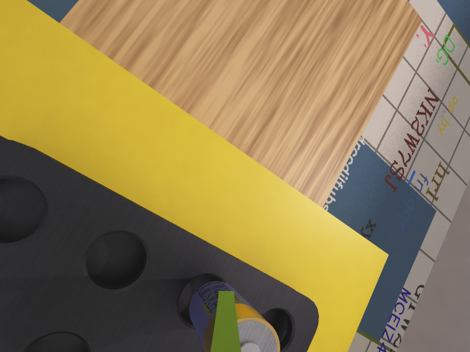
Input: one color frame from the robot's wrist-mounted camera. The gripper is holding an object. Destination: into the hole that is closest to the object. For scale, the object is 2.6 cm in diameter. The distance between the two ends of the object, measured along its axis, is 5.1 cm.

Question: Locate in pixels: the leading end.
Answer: (214, 306)
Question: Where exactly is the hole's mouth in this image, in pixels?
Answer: (204, 301)
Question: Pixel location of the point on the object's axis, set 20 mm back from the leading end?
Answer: (225, 322)
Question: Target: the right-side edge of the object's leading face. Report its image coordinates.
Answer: (238, 303)
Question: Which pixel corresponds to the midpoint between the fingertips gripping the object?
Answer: (226, 325)
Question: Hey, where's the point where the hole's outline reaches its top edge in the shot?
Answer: (204, 275)
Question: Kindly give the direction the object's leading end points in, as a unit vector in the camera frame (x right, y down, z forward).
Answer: [-0.30, 0.05, 0.95]
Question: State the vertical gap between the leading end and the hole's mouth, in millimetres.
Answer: 8
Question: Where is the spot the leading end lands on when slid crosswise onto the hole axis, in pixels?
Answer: (209, 307)
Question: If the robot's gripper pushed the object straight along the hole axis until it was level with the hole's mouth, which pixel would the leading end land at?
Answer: (208, 300)
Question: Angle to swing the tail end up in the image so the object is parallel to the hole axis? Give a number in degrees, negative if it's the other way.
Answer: -4
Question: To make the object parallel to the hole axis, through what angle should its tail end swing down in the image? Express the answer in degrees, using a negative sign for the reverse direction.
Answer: 4
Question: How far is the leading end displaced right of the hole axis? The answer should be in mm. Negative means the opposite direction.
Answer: 3
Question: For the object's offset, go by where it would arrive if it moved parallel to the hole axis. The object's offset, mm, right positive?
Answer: 3 mm
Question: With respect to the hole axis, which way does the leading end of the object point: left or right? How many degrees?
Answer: 7° right
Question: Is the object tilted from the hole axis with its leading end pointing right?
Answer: yes
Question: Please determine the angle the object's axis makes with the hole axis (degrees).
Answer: 8
